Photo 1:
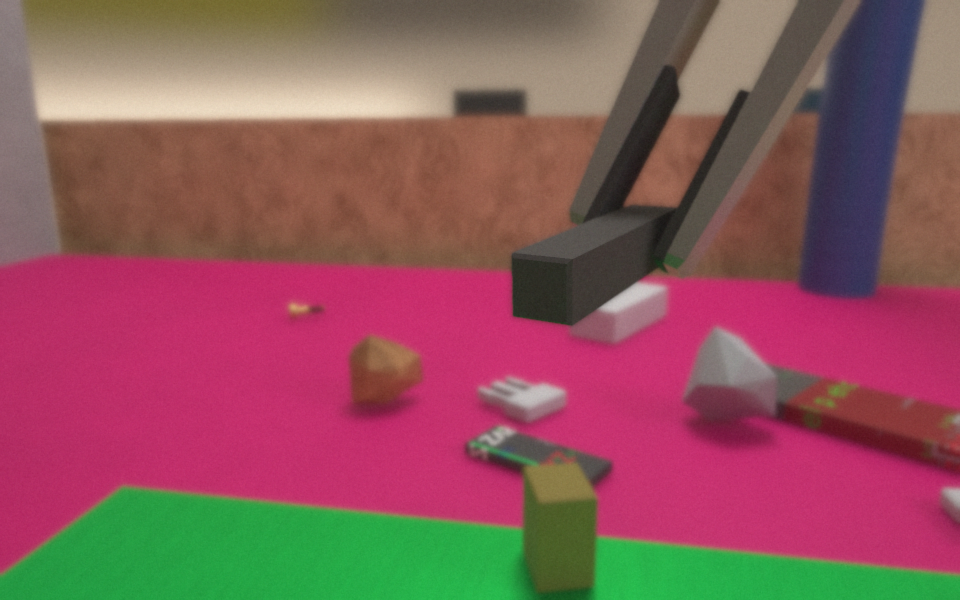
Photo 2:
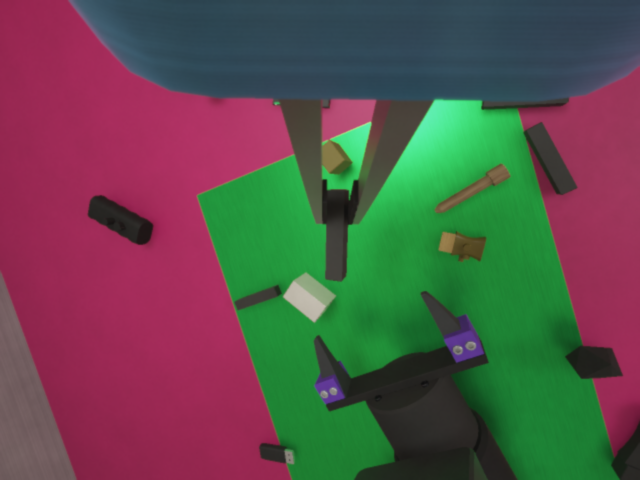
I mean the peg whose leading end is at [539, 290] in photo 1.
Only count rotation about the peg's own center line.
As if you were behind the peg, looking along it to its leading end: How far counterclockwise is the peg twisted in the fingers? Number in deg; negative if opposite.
-19
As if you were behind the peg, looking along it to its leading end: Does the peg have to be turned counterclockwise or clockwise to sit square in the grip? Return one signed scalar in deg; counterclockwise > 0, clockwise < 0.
19
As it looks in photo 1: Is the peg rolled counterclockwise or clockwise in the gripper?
Counterclockwise
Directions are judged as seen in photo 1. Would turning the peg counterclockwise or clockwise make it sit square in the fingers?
Clockwise
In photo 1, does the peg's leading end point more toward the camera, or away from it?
Toward
